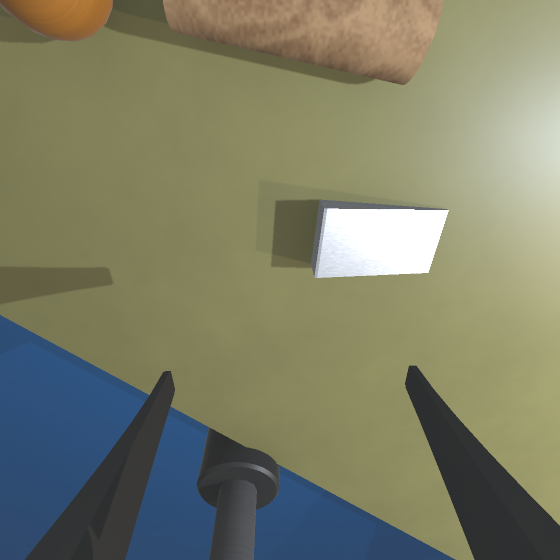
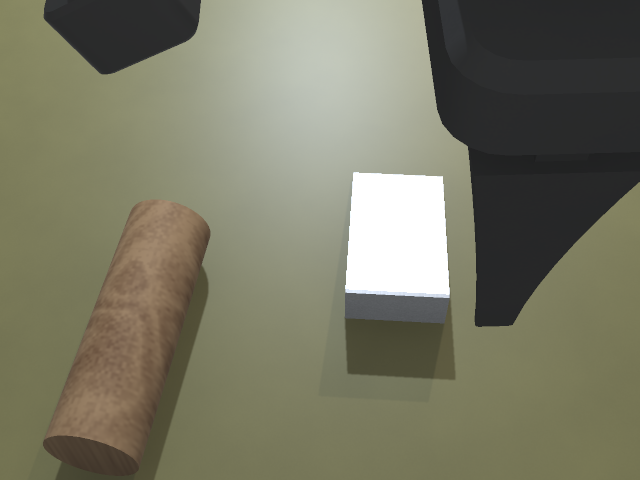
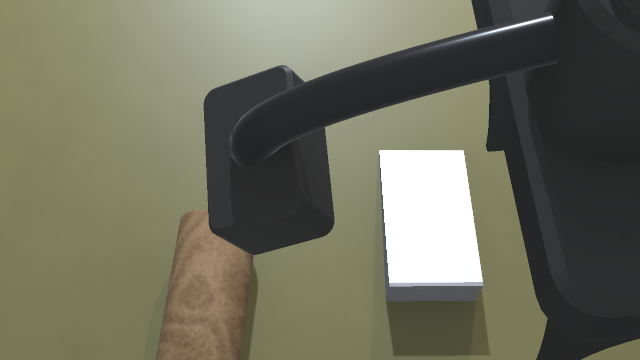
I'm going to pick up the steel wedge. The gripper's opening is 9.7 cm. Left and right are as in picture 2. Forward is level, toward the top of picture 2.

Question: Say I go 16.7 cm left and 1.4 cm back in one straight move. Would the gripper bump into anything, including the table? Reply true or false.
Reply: false
